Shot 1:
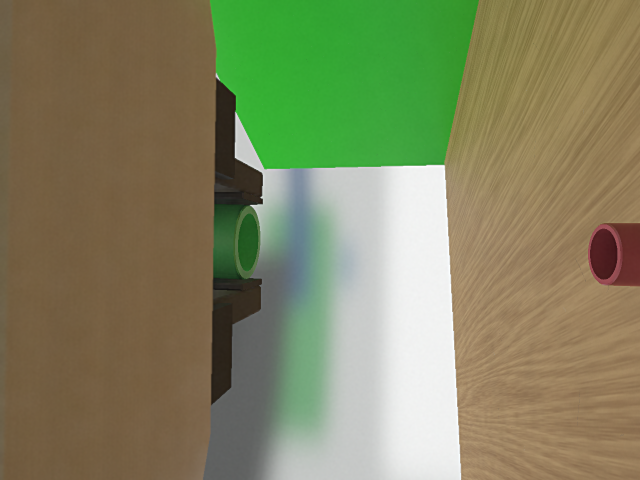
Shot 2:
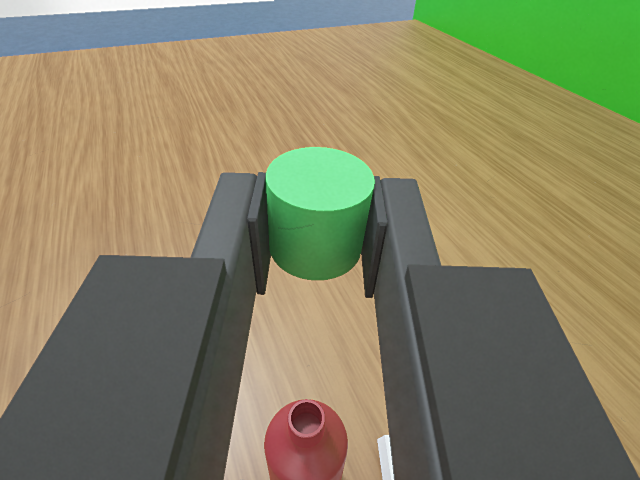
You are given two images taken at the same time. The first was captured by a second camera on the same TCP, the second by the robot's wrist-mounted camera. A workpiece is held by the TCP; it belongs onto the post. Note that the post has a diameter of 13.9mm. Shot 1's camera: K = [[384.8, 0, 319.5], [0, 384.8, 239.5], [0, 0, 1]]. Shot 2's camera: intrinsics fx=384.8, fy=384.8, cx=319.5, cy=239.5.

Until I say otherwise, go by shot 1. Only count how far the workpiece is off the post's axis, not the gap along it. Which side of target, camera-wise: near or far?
Far.
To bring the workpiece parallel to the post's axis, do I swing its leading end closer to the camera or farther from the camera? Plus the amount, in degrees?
1° closer
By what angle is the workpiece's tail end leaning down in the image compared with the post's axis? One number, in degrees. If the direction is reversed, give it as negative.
-2
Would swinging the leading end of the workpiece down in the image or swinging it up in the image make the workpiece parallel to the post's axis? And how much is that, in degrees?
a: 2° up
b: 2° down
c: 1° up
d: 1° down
a
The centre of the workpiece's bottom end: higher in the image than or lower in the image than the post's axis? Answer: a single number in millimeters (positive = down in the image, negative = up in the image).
-1.5
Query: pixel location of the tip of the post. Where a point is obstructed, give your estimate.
[602, 254]
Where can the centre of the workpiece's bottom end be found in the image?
[248, 242]
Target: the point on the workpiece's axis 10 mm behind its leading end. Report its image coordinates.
[214, 240]
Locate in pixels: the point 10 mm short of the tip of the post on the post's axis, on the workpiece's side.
[553, 253]
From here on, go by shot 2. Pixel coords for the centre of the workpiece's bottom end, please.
[315, 245]
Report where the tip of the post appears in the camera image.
[306, 417]
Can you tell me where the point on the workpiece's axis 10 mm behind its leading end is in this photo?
[317, 211]
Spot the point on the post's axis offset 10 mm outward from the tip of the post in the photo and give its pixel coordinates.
[306, 405]
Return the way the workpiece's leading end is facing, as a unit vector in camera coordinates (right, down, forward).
[-0.06, 0.71, 0.70]
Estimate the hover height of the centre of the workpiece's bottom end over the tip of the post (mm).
84.6
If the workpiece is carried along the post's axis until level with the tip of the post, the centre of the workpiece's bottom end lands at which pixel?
[310, 408]
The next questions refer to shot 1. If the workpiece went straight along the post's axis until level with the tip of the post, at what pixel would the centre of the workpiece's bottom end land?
[595, 247]
